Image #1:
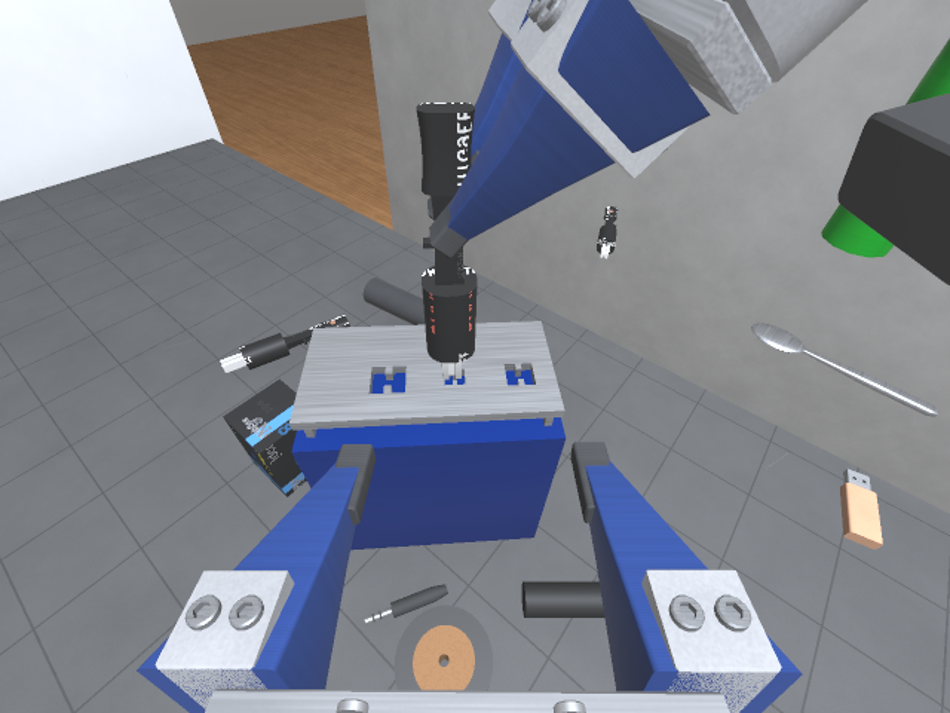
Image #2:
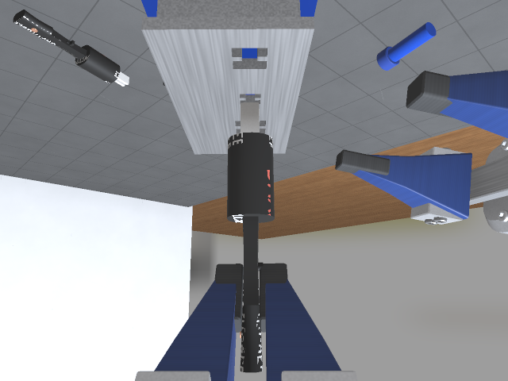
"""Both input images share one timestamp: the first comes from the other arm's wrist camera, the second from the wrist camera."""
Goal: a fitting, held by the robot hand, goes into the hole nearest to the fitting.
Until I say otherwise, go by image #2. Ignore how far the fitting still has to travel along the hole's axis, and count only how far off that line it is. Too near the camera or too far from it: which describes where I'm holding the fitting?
Too far from it.
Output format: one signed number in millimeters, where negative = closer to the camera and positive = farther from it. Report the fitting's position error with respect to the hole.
1.2
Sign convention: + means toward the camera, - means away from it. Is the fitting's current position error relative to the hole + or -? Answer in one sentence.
The error is -.
